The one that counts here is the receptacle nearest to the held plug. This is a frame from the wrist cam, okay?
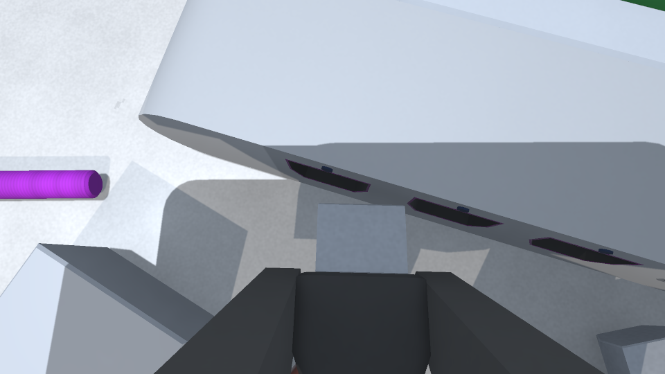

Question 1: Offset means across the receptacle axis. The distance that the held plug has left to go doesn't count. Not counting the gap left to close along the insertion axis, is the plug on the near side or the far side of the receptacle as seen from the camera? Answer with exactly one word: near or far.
near

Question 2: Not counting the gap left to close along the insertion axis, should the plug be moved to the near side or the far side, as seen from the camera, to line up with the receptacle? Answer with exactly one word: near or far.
far

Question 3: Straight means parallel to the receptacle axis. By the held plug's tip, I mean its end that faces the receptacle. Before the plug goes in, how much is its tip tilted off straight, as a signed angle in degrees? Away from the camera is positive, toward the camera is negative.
+11°

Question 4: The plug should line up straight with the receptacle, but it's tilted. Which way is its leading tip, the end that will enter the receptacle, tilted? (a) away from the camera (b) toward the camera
a

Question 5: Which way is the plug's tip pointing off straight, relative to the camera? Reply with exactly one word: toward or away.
away

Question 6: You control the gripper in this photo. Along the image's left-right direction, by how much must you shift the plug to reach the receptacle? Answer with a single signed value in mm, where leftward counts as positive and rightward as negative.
+7.4 mm

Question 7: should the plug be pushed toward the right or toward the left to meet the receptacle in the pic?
toward the left

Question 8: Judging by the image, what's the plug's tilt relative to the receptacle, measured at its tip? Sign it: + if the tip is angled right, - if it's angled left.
-15°

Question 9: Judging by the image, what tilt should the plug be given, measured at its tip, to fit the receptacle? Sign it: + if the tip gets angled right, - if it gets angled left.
15°
